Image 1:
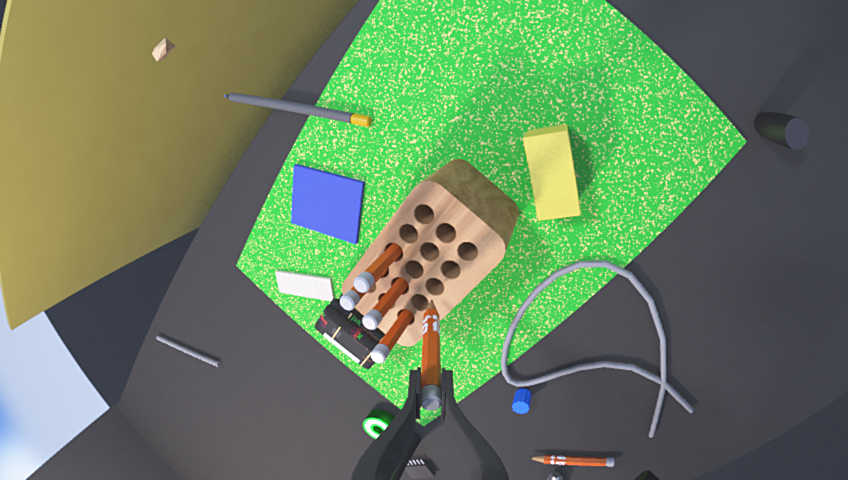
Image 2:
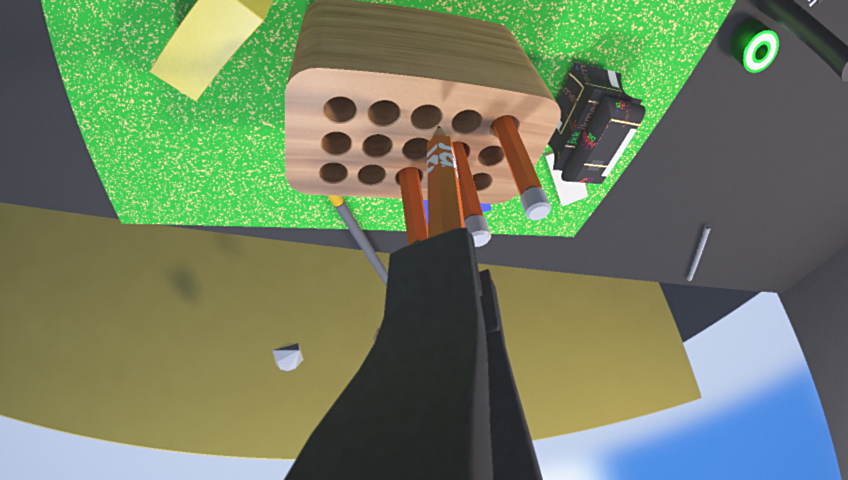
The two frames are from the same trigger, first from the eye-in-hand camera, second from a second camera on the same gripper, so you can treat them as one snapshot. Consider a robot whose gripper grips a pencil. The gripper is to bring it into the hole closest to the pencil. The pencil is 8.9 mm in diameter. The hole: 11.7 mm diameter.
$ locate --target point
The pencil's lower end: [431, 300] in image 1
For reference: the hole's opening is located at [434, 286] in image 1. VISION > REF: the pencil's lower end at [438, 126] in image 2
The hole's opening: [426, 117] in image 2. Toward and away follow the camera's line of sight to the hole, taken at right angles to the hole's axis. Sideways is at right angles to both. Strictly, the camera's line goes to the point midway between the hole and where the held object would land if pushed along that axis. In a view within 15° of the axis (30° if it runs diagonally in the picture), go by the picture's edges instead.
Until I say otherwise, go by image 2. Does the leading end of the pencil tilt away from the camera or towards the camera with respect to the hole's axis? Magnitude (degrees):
Away, 17 deg
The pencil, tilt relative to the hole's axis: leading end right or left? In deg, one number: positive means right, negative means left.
4
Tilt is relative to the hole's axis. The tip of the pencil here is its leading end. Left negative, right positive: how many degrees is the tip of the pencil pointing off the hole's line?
4°
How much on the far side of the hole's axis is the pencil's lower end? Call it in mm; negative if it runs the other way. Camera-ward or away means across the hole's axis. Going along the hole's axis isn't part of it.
-1.9
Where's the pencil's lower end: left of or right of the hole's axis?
Right
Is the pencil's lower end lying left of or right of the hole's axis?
Right
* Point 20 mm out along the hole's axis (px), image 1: [423, 303]
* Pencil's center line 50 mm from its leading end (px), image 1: [431, 352]
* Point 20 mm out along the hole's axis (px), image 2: [434, 153]
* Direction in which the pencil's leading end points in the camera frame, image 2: [0.00, -0.62, 0.78]
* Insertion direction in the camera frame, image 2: [-0.13, -0.81, 0.58]
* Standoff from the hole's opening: 9.1 mm
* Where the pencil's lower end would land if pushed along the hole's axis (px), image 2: [435, 111]
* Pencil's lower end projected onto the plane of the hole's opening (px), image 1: [436, 292]
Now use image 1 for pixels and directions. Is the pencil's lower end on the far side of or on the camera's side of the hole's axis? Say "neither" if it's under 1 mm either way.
Far side
